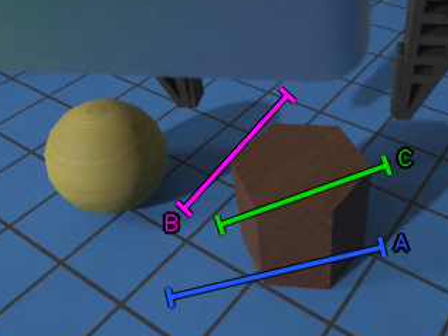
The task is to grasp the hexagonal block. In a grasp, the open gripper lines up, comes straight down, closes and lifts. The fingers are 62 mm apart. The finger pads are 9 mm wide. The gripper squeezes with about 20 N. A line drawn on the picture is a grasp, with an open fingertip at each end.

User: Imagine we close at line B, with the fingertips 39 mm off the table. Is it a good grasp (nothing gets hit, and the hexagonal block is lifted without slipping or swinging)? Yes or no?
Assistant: No
